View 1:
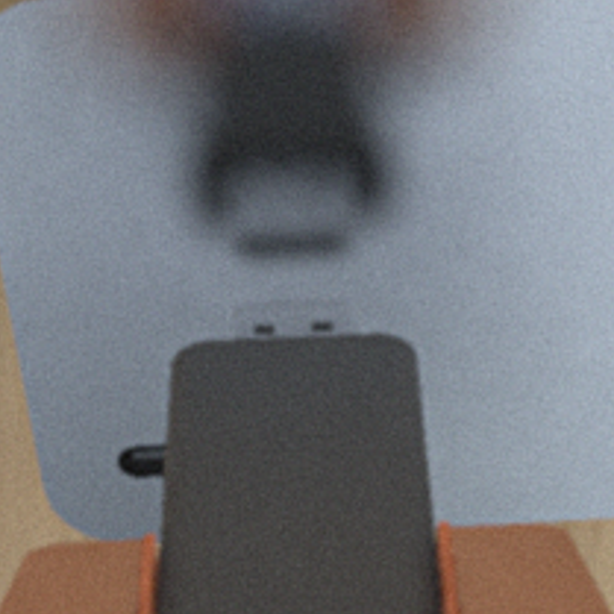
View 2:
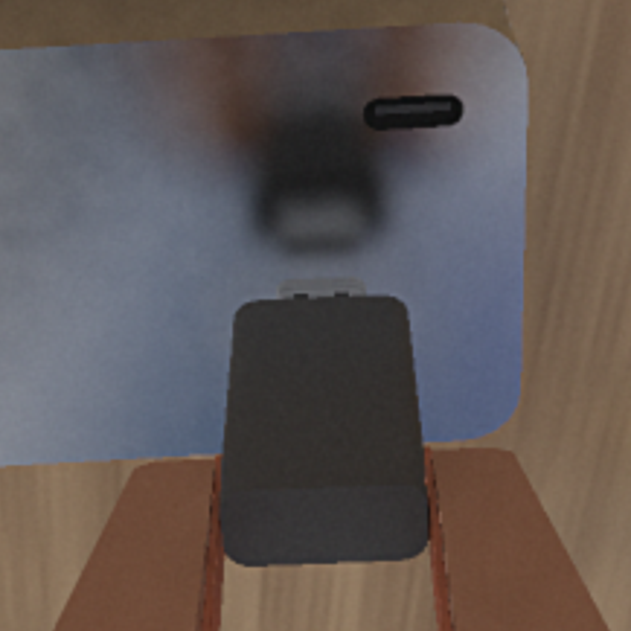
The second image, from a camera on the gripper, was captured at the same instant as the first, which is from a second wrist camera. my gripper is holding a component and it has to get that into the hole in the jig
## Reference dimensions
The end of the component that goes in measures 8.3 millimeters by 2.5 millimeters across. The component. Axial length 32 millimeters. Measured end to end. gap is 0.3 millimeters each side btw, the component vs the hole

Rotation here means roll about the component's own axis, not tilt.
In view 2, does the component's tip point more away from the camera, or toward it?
away
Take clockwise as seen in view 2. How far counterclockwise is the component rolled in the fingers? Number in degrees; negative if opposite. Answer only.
0
